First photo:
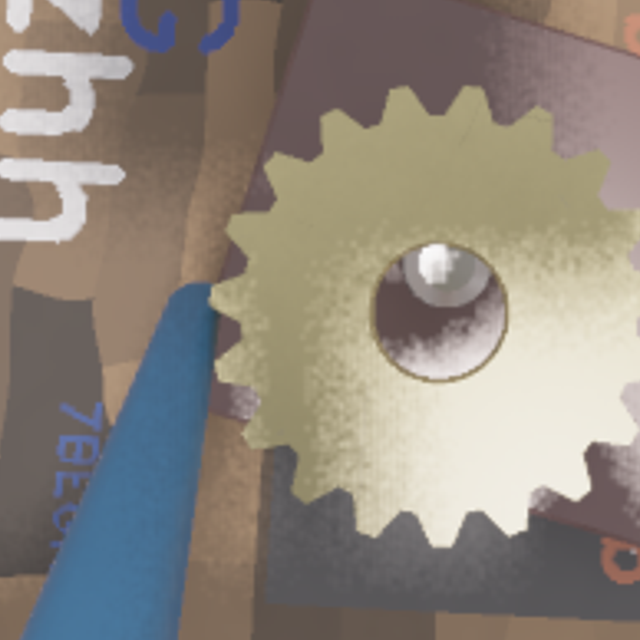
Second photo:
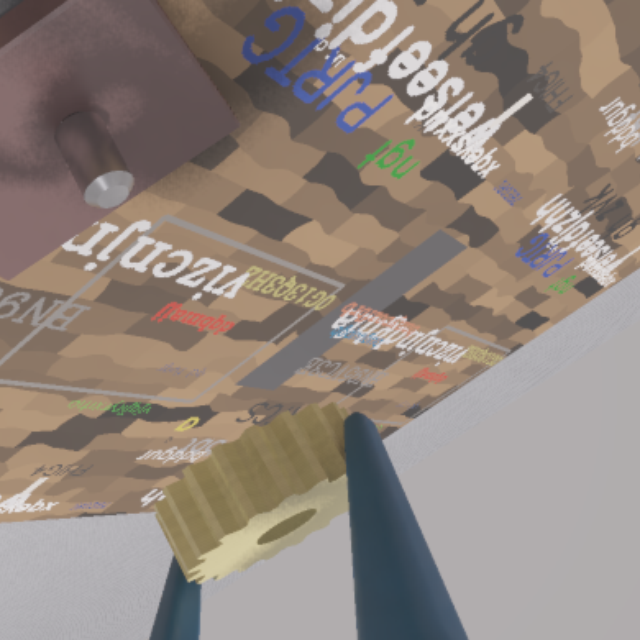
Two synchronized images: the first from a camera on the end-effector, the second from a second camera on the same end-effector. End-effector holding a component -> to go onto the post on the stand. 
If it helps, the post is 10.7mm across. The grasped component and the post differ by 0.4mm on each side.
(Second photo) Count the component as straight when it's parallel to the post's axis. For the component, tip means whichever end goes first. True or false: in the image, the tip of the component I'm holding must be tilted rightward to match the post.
True

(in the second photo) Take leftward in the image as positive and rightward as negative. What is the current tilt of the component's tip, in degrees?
1.6°

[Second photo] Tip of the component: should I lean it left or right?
Right.

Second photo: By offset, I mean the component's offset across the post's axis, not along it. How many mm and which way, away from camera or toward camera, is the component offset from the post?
6.0 mm toward the camera.

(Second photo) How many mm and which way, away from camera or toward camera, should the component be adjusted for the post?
6.0 mm away from the camera.
